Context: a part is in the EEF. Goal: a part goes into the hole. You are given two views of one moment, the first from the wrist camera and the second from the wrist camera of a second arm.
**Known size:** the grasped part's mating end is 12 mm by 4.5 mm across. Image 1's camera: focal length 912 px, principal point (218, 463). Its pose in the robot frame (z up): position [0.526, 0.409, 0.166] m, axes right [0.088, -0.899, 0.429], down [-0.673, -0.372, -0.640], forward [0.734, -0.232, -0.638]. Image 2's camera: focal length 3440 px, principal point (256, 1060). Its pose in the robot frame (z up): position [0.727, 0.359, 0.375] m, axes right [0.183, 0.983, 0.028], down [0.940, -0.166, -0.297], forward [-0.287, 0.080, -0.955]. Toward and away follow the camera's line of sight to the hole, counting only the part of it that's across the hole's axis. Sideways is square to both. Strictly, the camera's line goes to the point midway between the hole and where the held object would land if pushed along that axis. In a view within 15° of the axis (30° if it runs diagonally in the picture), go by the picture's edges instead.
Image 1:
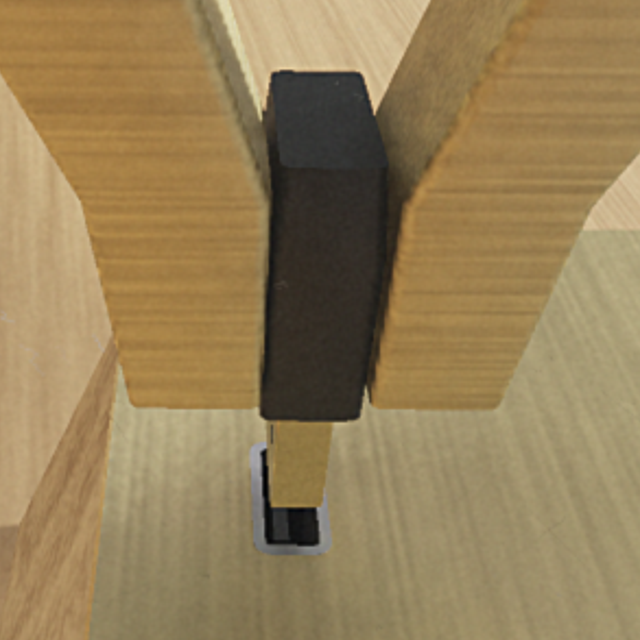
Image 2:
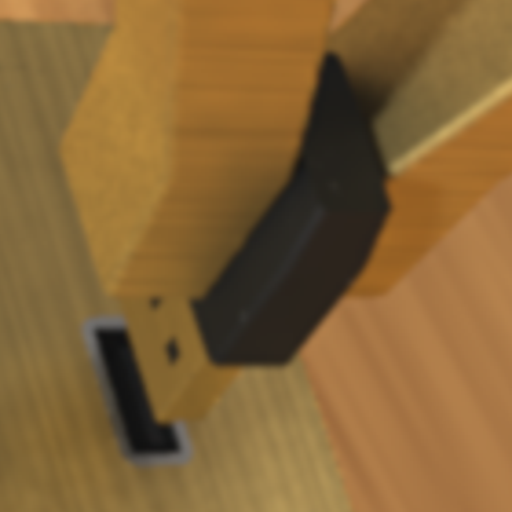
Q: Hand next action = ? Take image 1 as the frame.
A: It's lined up and straight, so guide it straight in.

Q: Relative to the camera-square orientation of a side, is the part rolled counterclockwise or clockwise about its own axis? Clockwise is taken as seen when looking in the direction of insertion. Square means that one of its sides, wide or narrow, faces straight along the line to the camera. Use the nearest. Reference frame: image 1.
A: Counterclockwise
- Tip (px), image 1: (292, 460)
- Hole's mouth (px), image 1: (288, 495)
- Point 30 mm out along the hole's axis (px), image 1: (316, 207)
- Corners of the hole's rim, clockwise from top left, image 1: (260, 449), (310, 449), (321, 546), (265, 546)
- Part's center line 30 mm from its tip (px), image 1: (322, 145)
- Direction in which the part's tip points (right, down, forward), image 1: [-0.01, 0.71, 0.71]
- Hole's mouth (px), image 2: (137, 390)
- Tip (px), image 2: (159, 360)
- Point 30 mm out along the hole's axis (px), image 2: (291, 182)
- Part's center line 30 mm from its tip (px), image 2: (318, 147)
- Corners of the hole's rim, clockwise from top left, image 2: (91, 327), (143, 327), (183, 454), (131, 455)
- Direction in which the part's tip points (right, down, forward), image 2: [-0.43, 0.38, 0.82]
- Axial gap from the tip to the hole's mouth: 5 mm
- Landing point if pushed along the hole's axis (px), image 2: (137, 390)
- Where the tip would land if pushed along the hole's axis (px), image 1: (288, 495)
